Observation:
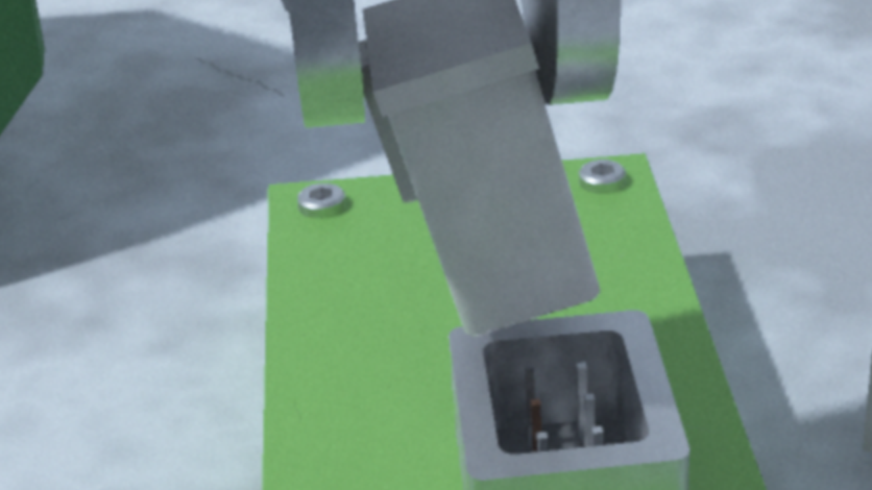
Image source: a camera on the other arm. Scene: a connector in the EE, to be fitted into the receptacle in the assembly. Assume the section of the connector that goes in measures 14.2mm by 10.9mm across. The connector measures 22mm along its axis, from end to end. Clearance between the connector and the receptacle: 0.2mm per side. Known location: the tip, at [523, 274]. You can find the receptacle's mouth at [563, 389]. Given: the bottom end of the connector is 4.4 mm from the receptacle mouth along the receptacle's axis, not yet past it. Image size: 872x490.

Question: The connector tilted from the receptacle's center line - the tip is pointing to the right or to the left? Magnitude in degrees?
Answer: 13 degrees right
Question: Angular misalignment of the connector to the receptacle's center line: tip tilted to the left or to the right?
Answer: right
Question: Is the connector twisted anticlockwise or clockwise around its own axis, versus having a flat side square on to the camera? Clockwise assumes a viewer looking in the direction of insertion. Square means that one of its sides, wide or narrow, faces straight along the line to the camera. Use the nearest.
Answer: clockwise
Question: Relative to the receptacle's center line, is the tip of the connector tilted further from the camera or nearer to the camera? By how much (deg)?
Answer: 1 degree nearer
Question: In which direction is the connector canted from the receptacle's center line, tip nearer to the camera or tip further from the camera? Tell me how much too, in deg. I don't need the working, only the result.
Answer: 1 degree nearer
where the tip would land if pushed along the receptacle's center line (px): [525, 319]
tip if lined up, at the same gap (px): [561, 342]
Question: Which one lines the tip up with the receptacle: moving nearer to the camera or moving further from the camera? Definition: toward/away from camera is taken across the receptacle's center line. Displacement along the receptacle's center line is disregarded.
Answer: nearer
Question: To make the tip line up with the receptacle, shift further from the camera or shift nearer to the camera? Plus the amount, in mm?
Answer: 9.6 mm nearer
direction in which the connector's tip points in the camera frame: [0.25, 0.81, 0.54]
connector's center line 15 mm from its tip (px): [470, 111]
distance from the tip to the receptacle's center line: 10.0 mm
